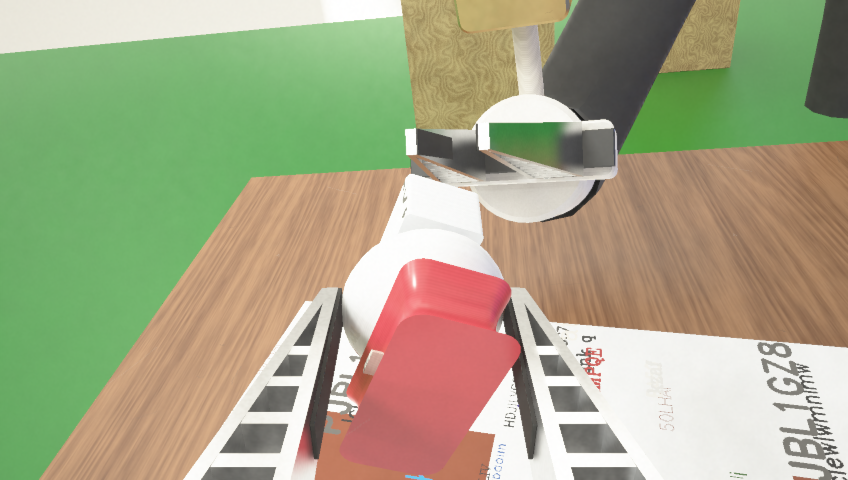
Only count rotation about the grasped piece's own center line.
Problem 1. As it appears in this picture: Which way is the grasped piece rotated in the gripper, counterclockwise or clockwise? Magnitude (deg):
clockwise, 19.6°
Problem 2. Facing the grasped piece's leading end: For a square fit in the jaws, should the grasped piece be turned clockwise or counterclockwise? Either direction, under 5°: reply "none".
clockwise
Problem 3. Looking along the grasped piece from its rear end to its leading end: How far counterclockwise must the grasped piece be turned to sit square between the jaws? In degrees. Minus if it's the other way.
19.6
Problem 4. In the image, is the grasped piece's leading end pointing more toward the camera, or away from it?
away
